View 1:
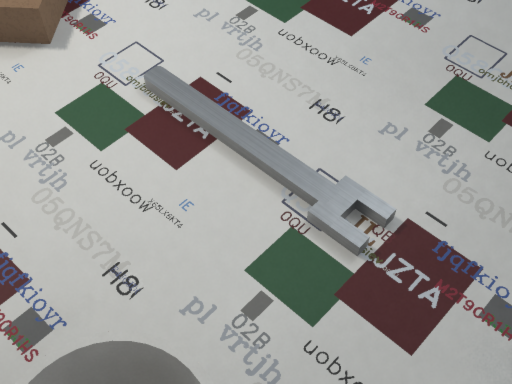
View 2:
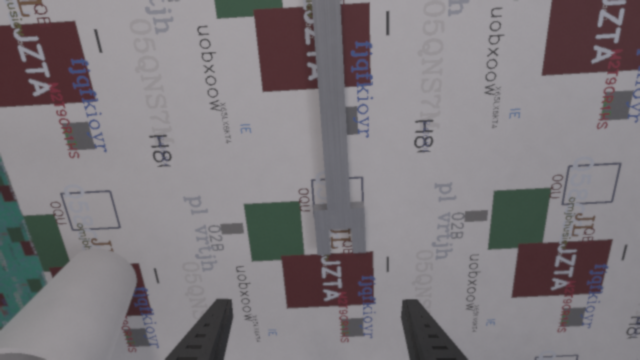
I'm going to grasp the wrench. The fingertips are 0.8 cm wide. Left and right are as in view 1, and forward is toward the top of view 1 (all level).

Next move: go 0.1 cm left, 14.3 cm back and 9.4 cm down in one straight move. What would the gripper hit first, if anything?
The cup
